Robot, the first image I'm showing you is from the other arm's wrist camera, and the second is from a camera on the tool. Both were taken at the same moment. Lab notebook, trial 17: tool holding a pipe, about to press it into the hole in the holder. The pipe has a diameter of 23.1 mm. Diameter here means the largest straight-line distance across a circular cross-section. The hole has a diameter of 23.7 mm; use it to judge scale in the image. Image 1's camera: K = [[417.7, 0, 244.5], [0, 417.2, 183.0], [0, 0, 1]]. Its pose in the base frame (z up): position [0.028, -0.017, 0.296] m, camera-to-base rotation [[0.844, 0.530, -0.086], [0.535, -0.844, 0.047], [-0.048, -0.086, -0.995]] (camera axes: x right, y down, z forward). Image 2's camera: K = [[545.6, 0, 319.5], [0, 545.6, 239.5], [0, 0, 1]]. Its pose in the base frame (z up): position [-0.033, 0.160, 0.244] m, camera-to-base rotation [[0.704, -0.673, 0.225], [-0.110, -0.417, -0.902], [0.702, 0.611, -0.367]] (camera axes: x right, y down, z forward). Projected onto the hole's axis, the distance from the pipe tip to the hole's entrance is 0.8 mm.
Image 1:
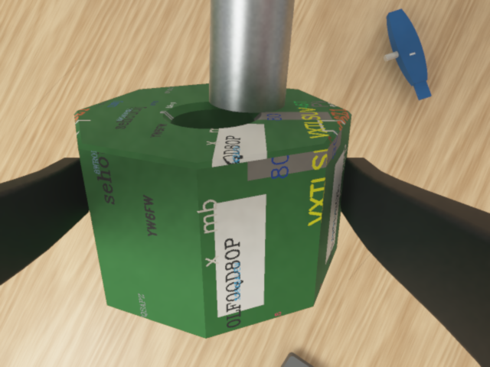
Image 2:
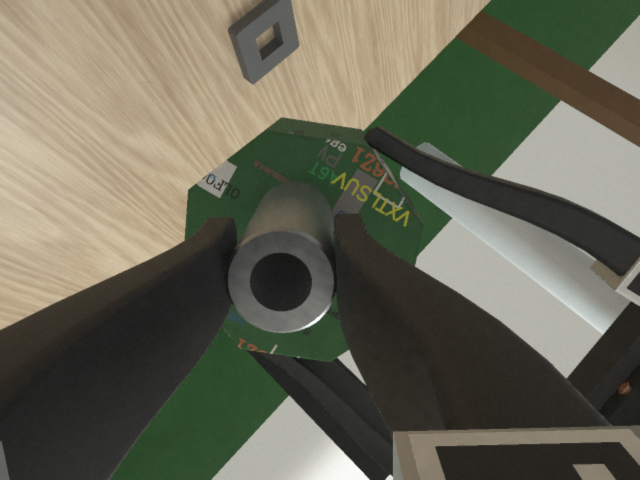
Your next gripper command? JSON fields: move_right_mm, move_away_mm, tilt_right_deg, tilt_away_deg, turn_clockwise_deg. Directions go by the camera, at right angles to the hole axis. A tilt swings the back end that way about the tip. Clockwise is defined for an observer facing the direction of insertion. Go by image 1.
{"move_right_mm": -10.1, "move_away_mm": -10.1, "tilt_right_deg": -3, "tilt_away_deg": 1, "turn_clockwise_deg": 0}
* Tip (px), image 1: (246, 101)
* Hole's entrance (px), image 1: (212, 113)
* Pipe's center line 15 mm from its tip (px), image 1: (249, 50)
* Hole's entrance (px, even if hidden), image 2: (308, 258)
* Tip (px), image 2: (294, 217)
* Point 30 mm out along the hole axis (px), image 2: (301, 295)
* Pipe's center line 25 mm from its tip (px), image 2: (290, 238)
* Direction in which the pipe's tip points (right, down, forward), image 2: [0.00, -0.26, 0.97]
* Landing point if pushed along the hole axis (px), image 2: (294, 217)
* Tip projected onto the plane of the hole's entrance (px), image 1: (246, 104)
